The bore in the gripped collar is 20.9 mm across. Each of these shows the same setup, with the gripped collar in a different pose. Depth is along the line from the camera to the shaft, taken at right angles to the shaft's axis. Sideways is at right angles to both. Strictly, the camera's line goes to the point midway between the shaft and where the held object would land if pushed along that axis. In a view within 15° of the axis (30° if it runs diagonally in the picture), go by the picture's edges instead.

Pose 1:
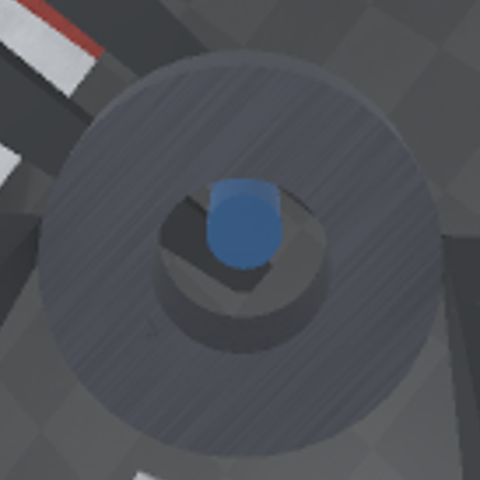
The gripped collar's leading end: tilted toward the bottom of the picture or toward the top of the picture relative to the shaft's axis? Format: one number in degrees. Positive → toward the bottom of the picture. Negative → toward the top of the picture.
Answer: 0
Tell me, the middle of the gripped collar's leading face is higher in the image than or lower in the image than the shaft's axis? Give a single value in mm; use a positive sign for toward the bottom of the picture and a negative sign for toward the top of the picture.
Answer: -2.2
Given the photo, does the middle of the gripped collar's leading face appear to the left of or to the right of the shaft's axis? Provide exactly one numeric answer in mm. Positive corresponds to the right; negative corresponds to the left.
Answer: -0.1
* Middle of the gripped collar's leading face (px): (242, 236)
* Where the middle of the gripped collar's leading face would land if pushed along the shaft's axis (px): (243, 215)
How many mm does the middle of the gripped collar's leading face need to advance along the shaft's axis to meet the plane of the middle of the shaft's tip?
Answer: Hard to tell when looking along the axis: probably 0 to 20 mm. A look from the side would help.

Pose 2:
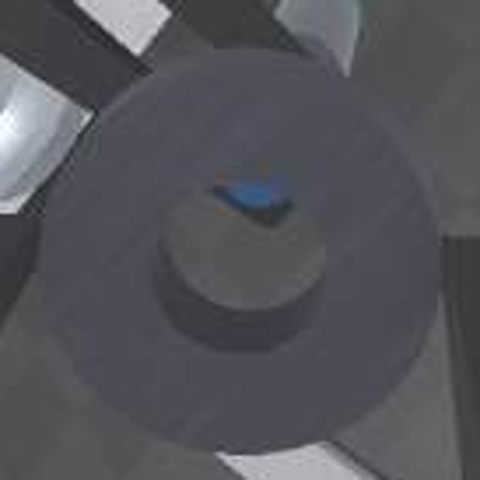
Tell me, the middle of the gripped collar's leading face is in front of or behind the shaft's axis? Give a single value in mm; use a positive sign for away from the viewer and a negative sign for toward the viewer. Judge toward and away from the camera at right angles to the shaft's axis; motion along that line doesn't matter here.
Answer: 5.0
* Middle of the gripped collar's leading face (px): (248, 232)
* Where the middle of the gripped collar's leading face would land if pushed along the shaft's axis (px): (257, 208)
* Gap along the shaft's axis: 10.6 mm

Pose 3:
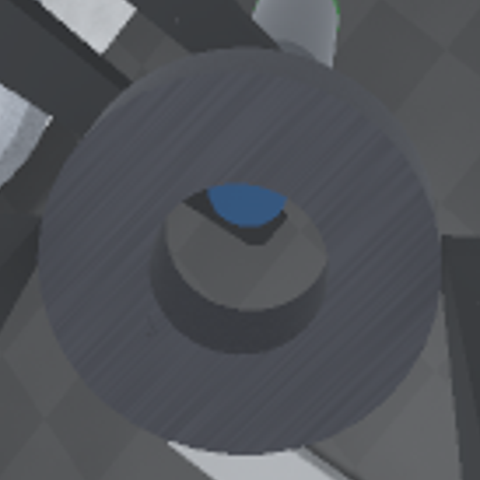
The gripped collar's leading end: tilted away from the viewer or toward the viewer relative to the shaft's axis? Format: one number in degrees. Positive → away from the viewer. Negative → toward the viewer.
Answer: 0
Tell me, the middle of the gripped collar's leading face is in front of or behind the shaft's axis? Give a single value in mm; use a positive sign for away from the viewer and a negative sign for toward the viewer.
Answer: 4.7
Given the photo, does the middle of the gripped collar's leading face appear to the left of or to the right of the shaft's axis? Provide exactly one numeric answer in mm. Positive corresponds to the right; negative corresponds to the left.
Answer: 1.5
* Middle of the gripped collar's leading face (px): (249, 231)
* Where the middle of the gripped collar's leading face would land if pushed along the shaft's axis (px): (250, 225)
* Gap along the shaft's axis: 2.6 mm

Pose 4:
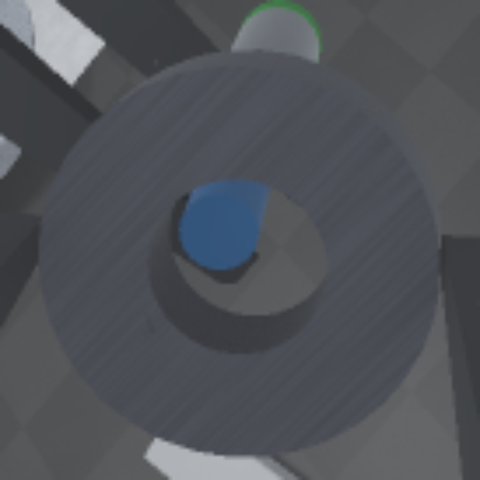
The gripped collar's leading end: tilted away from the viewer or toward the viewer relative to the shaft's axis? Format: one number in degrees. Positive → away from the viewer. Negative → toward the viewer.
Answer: 2
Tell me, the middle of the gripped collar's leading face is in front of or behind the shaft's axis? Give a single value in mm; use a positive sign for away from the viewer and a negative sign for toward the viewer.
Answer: -2.0
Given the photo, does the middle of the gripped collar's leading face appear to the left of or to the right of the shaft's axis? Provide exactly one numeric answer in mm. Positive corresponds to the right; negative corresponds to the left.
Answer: 4.2
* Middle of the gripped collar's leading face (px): (252, 235)
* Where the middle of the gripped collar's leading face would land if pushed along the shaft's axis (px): (254, 226)
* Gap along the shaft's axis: 3.7 mm
